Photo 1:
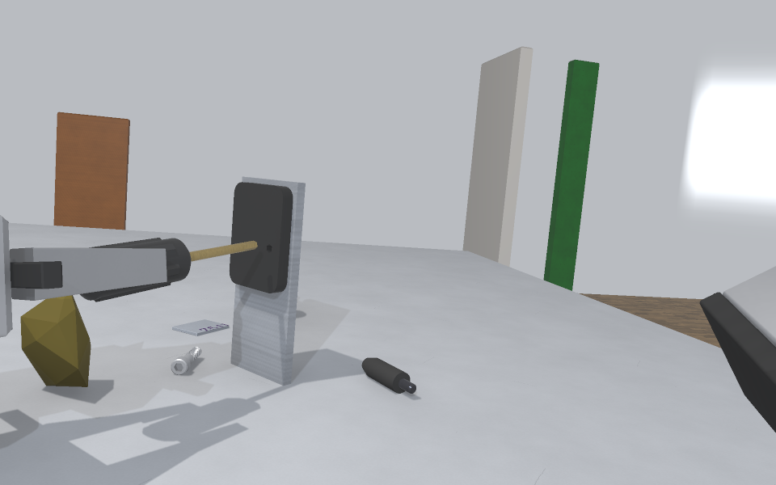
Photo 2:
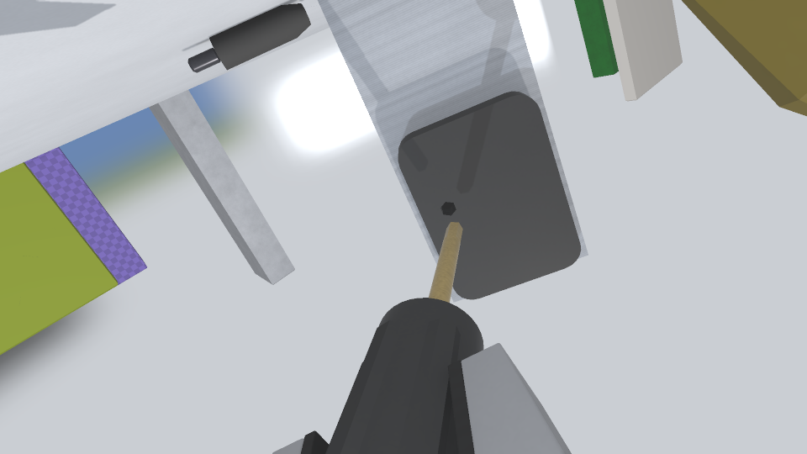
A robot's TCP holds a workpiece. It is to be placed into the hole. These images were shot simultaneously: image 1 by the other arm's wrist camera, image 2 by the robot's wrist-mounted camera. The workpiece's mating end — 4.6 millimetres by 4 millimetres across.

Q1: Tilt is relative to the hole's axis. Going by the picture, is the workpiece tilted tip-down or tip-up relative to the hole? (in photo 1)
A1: tip-up
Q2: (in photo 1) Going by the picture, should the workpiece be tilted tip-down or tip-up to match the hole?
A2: tip-down
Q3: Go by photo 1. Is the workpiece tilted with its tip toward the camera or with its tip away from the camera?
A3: It's tilted 9° with its tip away from the camera.
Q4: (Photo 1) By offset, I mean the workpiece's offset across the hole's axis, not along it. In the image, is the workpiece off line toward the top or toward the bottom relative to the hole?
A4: Toward the top
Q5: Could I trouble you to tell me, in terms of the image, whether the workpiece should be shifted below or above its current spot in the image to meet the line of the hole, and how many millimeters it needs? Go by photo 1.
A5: Below, 2 mm
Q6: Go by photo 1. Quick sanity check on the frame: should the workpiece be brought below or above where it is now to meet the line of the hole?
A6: Below
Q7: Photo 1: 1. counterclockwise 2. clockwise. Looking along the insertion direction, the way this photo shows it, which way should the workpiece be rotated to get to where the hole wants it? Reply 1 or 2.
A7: 2
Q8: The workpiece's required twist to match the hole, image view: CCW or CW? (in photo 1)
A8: CW
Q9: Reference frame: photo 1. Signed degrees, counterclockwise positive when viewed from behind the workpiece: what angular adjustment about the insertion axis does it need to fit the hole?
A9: -9
